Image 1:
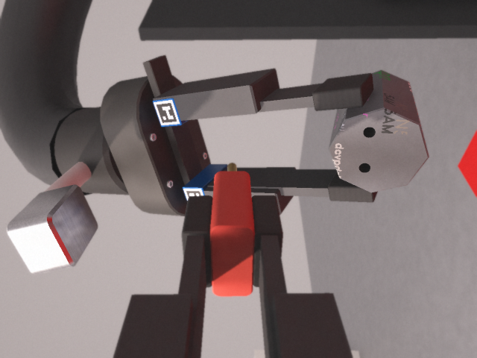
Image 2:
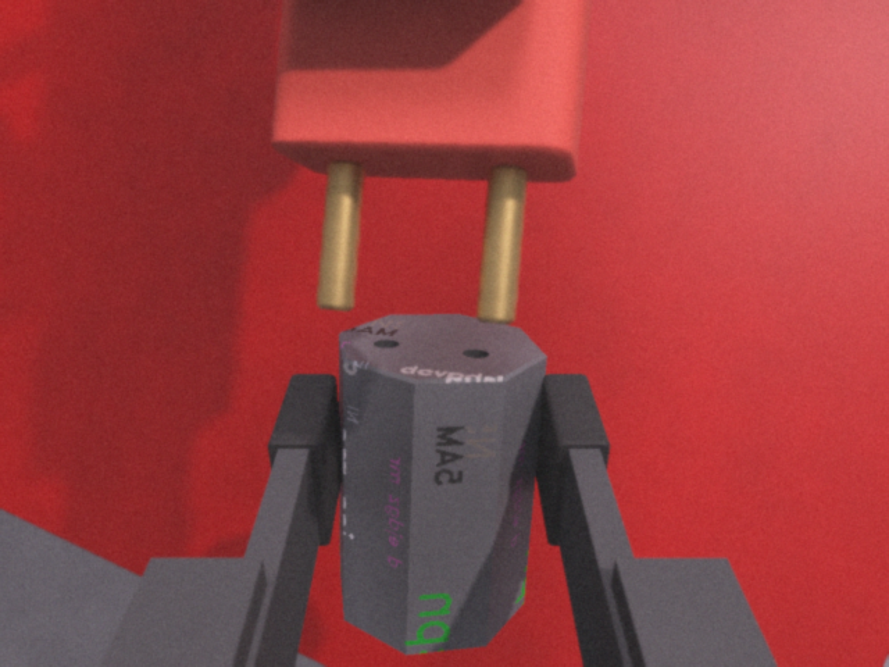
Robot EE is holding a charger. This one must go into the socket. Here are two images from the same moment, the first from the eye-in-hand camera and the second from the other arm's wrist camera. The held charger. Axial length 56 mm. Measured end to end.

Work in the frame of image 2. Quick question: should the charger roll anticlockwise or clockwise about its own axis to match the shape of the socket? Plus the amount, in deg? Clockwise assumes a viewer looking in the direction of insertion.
Anticlockwise, 3°
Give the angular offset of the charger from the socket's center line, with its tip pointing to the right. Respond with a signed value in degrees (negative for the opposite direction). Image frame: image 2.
-3
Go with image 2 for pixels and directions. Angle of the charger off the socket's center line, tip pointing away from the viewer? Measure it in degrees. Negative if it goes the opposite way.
-18
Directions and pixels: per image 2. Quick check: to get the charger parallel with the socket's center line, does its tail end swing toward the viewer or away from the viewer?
Toward
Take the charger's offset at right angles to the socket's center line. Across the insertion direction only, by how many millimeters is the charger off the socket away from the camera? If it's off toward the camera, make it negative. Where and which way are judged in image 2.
-61.3 mm
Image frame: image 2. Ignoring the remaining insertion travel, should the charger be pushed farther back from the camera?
Yes.
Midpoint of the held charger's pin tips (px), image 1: x=232, y=183
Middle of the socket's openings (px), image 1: x=366, y=150
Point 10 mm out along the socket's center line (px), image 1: x=366, y=160
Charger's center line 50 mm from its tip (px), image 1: x=232, y=252
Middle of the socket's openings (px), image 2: x=430, y=348
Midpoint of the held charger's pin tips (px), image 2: x=412, y=316
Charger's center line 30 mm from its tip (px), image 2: x=435, y=51
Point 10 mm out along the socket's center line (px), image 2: x=432, y=302
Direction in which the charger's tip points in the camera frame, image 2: [-0.09, 1.00, 0.01]
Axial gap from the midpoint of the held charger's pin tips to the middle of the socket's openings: 25.6 mm
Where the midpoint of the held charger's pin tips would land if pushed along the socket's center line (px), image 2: x=406, y=512
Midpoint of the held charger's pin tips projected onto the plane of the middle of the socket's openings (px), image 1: x=246, y=159
